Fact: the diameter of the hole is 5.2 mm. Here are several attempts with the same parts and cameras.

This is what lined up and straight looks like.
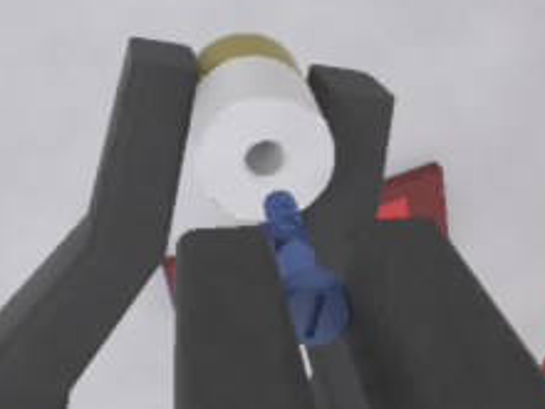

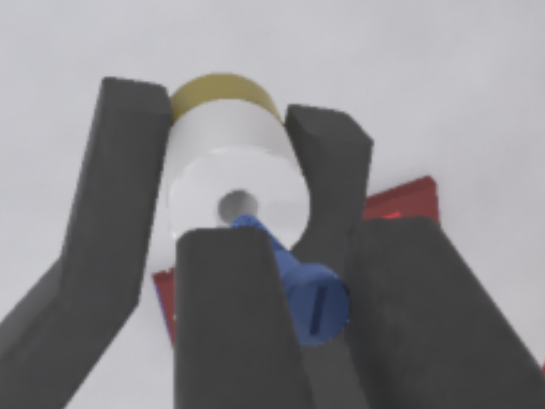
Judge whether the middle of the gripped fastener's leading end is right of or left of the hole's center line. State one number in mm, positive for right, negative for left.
0.3

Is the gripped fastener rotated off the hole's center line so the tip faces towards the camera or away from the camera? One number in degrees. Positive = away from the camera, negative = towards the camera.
6.7

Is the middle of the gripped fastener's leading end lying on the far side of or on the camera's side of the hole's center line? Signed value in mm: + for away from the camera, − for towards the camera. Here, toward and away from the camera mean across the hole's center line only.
-1.3
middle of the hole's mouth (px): (238, 211)
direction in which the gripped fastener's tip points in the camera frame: [-0.22, -0.15, 0.96]
